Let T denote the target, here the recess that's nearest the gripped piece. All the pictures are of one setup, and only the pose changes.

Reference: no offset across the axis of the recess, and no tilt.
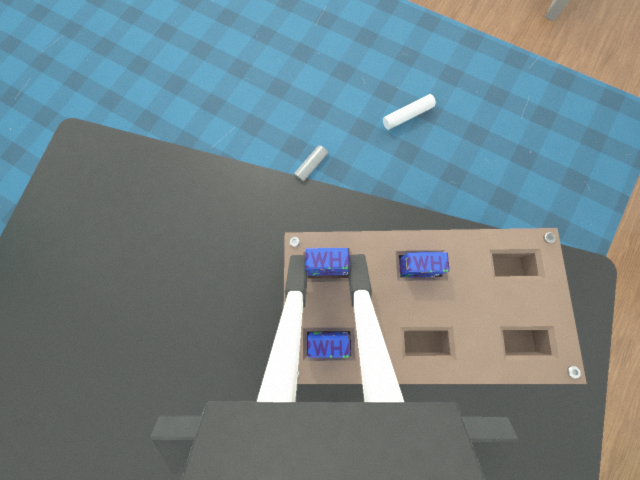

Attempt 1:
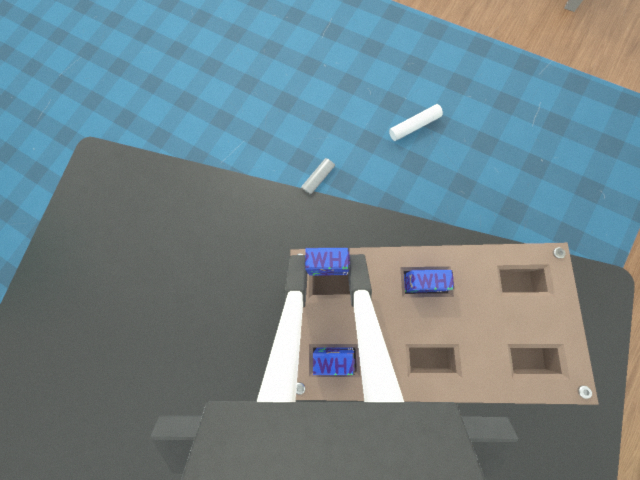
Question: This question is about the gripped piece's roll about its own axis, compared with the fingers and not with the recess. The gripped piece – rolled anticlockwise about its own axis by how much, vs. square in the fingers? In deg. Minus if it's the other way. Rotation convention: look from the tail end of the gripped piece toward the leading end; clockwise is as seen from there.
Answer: 0

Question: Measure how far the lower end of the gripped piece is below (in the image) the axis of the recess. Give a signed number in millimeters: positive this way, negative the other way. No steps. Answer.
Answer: -8.4

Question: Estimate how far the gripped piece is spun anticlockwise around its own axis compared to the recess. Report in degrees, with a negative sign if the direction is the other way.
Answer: 0

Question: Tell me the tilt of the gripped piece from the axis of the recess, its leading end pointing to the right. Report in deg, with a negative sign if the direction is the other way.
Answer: -3

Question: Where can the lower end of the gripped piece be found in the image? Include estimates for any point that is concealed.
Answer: (327, 266)

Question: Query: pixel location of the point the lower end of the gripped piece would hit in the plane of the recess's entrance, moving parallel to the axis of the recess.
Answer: (328, 267)

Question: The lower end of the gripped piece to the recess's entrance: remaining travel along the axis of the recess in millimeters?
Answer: Hard to tell when looking along the axis: about 2 to 20 mm. A look from the side would help.

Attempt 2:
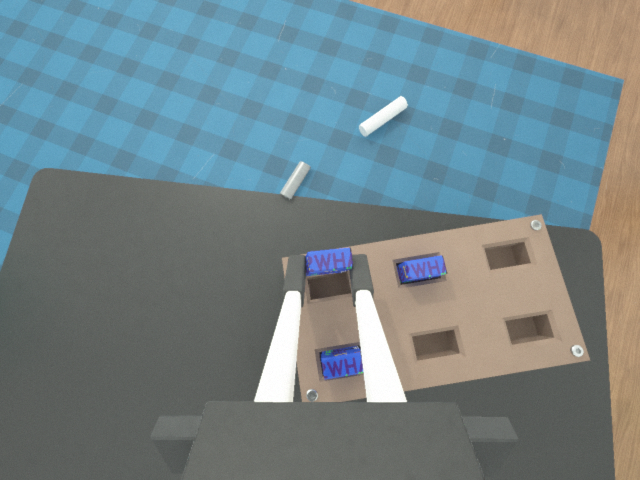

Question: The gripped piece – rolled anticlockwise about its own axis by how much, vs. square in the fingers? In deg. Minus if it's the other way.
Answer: 6

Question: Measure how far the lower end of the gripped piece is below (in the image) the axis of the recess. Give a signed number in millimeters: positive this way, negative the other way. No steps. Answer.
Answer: -10.1

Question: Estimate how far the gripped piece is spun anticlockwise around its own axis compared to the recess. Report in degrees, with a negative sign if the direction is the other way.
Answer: -2

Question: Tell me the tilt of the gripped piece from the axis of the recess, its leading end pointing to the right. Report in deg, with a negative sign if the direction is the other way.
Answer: -8

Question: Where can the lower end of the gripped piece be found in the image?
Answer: (323, 265)

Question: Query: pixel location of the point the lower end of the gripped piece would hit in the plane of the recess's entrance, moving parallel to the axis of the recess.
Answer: (323, 266)

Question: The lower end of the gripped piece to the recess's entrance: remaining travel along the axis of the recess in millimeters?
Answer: Hard to tell when looking along the axis: about 2 to 20 mm. A look from the side would help.

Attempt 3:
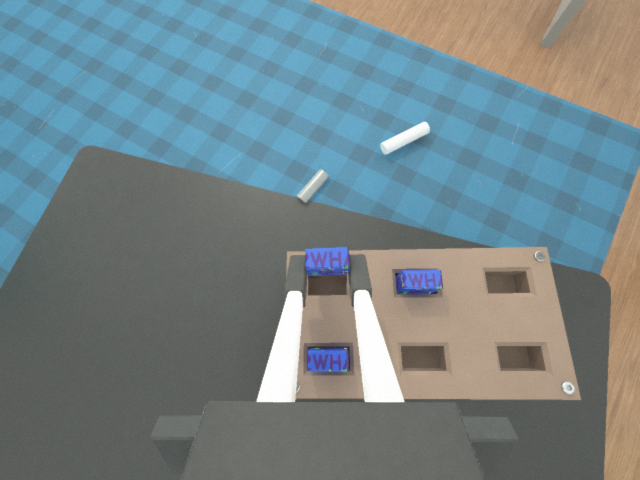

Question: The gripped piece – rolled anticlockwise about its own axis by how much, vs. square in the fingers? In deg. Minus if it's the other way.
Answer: 2

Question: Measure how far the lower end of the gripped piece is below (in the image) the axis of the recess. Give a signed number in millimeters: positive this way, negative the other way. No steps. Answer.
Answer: -7.6

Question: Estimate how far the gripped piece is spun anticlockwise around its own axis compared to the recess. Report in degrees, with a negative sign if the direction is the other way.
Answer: 2

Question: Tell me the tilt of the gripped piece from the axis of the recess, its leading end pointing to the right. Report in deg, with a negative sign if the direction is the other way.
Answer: -1

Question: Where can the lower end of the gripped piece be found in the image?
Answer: (327, 266)

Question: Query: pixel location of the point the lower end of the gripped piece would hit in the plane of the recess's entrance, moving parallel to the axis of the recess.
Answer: (328, 270)

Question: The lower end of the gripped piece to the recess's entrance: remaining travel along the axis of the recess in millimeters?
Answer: Hard to tell when looking along the axis: about 8 to 27 mm. A look from the side would help.

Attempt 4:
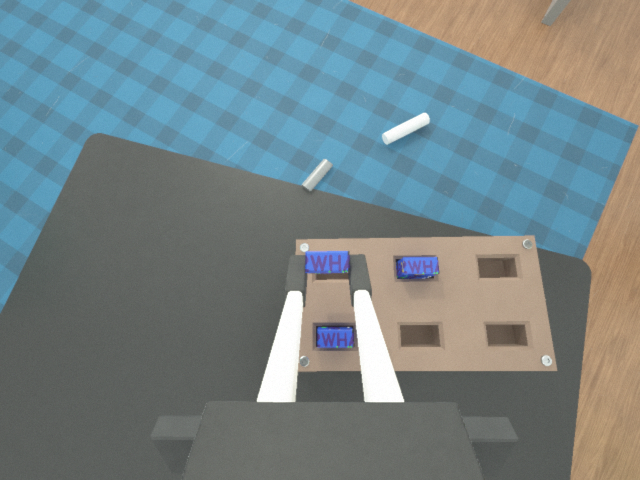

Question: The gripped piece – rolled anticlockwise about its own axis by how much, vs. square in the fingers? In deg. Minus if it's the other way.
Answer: 0

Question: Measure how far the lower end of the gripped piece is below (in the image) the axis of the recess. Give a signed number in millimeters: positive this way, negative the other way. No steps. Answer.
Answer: 0.4

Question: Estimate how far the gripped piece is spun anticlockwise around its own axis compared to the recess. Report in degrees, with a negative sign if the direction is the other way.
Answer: 0

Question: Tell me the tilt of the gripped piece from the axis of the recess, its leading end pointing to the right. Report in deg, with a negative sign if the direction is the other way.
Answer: 0

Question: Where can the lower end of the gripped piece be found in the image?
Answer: (327, 264)

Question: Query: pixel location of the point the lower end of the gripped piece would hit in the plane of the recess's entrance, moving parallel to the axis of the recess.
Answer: (327, 270)

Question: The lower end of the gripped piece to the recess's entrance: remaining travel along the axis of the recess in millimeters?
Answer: Hard to tell when looking along the axis: about 21 to 42 mm. A look from the side would help.

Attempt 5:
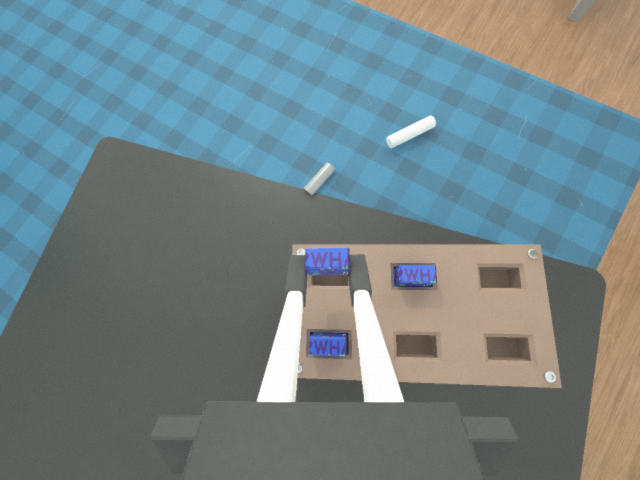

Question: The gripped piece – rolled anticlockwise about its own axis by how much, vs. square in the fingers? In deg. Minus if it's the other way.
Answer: 0

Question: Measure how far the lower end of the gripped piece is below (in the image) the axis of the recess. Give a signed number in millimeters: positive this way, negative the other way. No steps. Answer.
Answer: -2.2

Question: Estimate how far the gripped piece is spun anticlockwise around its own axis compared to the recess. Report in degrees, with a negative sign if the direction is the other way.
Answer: 2

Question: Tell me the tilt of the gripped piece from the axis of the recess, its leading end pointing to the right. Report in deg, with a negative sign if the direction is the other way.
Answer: -3

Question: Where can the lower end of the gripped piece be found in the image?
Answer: (327, 266)

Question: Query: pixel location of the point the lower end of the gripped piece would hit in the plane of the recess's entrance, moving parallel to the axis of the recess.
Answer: (329, 271)

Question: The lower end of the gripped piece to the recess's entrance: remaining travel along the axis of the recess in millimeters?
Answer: Hard to tell when looking along the axis: about 20 to 40 mm. A look from the side would help.
